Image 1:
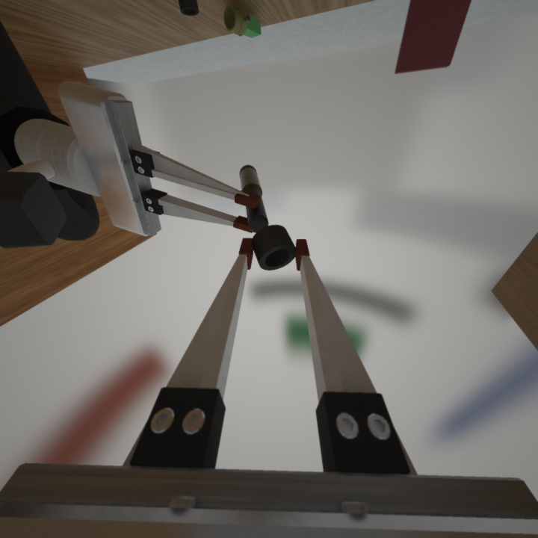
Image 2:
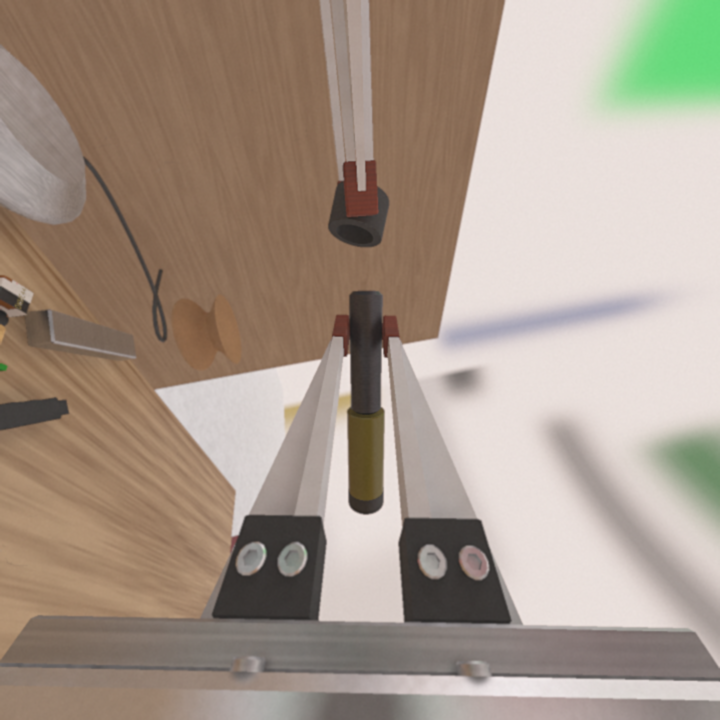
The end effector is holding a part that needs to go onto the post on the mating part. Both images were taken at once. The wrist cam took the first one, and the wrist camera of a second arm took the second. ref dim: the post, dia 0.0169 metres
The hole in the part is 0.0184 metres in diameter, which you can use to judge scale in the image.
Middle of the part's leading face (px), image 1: [269, 238]
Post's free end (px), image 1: [258, 225]
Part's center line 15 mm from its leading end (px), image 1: [276, 255]
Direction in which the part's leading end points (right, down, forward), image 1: [-0.34, -0.81, 0.48]
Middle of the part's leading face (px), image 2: [354, 234]
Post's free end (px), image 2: [365, 290]
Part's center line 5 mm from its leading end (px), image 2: [357, 224]
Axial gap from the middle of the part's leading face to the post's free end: 26 mm
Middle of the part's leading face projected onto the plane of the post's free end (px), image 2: [355, 291]
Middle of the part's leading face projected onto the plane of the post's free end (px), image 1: [264, 220]
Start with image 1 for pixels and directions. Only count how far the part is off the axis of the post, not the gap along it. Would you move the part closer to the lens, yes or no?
No
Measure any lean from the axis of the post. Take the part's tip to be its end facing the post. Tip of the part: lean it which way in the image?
Right
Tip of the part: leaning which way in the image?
Left
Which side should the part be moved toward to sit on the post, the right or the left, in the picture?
left
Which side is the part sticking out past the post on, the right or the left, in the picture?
right
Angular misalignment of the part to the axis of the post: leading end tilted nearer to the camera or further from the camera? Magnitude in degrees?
Nearer, 16°
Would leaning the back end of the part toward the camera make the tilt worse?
No
